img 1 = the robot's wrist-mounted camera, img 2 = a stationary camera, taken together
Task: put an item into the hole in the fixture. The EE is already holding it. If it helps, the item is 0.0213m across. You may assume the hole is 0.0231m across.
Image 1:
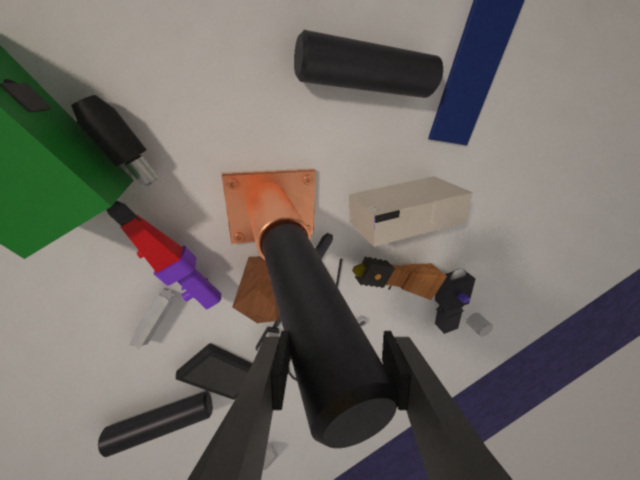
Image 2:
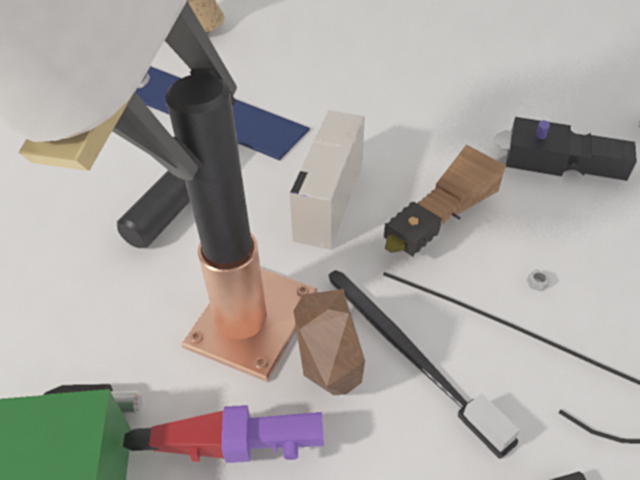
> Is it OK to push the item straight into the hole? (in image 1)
Yes. It's lined up and straight, so slide it straight in.
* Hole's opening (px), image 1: (284, 242)
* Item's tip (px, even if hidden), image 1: (284, 243)
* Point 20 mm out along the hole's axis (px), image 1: (295, 266)
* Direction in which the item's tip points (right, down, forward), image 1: [-0.31, -0.47, 0.82]
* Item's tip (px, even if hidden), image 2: (227, 247)
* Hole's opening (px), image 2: (227, 247)
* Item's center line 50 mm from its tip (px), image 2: (210, 158)
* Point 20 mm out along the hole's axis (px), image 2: (221, 215)
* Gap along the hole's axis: 0.2 mm
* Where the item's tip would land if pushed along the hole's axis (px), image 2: (227, 247)
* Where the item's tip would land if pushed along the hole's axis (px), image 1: (284, 242)
